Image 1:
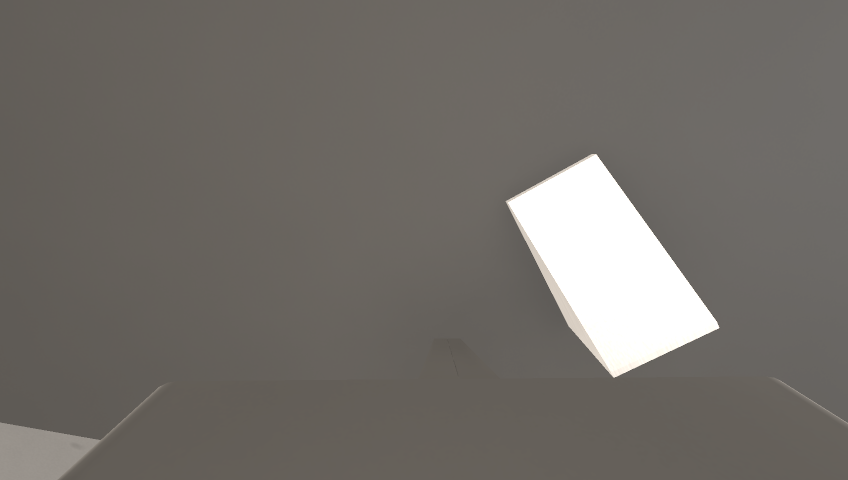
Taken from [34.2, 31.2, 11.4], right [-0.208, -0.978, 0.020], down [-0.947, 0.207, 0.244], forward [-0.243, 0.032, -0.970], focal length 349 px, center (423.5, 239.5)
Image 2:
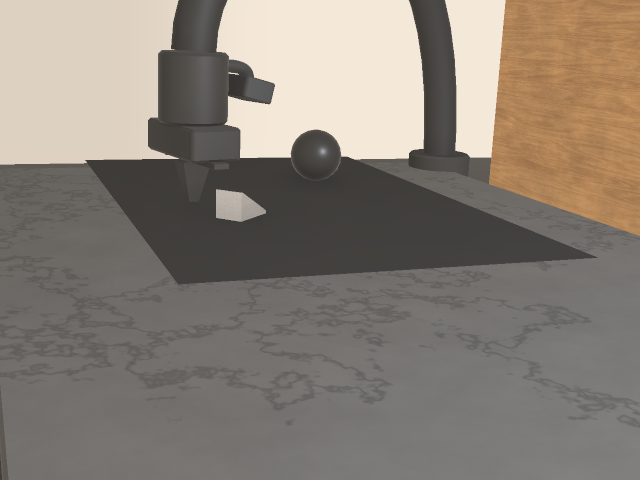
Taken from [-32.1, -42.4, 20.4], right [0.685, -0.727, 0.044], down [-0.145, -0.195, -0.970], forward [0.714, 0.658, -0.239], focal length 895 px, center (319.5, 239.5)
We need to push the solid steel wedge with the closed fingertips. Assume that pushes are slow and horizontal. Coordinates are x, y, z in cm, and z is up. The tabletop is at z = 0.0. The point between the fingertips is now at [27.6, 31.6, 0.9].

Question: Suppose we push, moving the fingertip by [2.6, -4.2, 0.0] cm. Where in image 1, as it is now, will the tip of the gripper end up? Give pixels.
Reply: [562, 253]

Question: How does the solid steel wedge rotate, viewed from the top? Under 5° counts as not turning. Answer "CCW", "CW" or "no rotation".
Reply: CW
